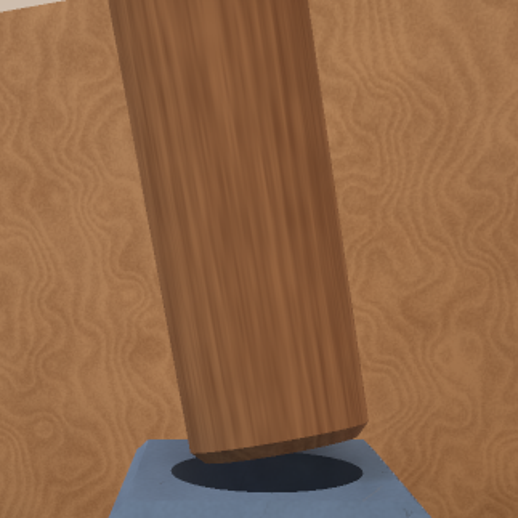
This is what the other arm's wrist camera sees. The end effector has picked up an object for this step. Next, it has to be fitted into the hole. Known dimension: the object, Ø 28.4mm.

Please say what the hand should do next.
Swing the object's tail end 11 deg right and 7 deg toward the camera, pivoting on its tip. Move the object 2.1 mm left and 2.5 mm toward the camera. Then slide it straight in.

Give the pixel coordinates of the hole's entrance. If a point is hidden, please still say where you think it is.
[266, 470]

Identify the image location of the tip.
[280, 449]

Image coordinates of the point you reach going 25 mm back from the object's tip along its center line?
[254, 287]

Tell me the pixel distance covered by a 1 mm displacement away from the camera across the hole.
1.4

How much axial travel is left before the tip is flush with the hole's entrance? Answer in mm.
2.8 mm

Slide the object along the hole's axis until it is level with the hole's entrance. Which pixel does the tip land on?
[280, 466]

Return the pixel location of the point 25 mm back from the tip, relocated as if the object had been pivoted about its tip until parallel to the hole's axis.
[284, 283]
